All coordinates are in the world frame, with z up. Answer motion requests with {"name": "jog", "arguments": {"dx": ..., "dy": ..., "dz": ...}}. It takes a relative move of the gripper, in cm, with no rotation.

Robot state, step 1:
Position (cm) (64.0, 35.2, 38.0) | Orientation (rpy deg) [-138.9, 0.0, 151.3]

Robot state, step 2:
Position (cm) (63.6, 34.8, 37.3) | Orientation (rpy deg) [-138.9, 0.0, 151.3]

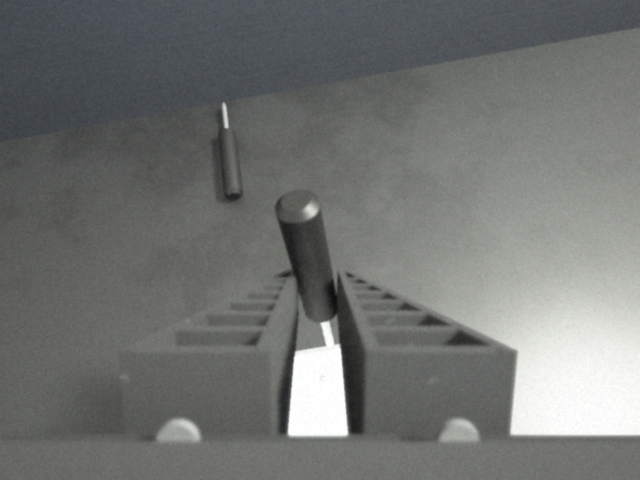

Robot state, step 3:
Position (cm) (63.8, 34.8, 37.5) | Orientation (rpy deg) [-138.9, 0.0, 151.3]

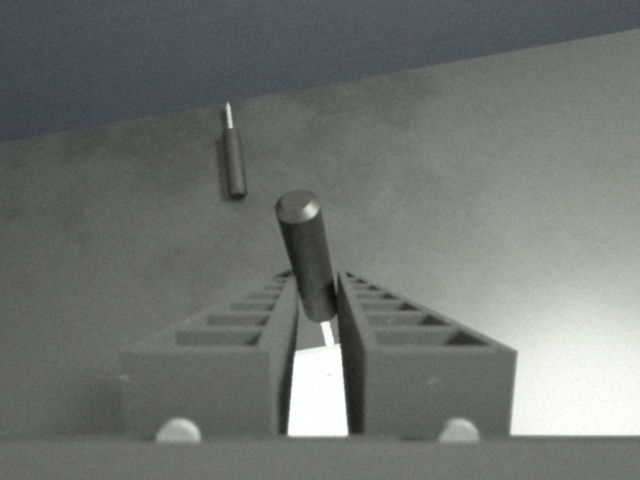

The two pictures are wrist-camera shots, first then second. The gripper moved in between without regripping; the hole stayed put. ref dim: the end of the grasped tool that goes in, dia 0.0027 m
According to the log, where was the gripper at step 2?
(63.6, 34.8, 37.3)

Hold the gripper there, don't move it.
{"name": "jog", "arguments": {"dx": 0.0, "dy": 0.0, "dz": 0.0}}
